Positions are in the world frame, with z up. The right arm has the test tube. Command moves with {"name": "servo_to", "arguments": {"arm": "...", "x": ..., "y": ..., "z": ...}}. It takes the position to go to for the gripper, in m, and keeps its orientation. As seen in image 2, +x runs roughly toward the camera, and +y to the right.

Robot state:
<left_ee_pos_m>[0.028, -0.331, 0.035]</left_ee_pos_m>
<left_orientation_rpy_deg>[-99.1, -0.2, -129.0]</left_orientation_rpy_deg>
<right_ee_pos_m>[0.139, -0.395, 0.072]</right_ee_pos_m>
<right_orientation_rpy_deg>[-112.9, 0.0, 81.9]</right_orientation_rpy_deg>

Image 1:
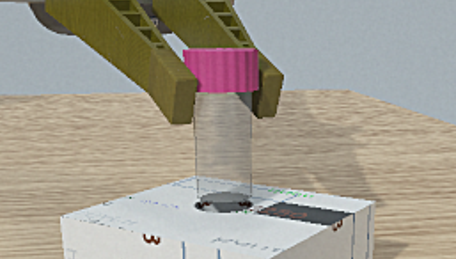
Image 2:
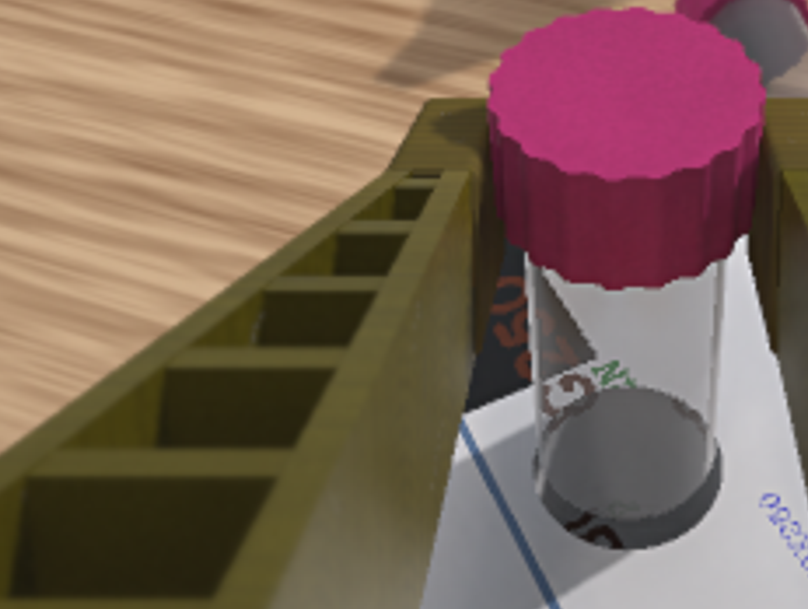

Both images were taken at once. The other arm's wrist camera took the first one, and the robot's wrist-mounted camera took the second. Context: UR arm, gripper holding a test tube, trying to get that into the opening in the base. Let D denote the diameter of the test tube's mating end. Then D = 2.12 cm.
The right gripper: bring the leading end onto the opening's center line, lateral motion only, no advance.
{"name": "servo_to", "arguments": {"arm": "right", "x": 0.140, "y": -0.395, "z": 0.072}}
